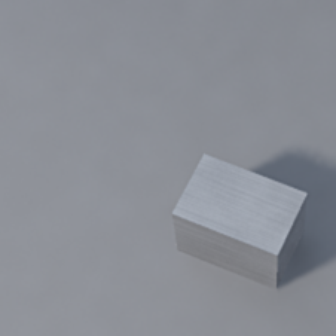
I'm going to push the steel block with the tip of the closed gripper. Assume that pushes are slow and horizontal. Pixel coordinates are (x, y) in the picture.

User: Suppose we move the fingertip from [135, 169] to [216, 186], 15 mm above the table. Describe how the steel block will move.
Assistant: It slides, and turns clockwise by about 25° (seen from above).

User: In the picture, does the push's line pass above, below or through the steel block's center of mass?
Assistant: Above it

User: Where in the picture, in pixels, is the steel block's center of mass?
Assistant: [240, 222]
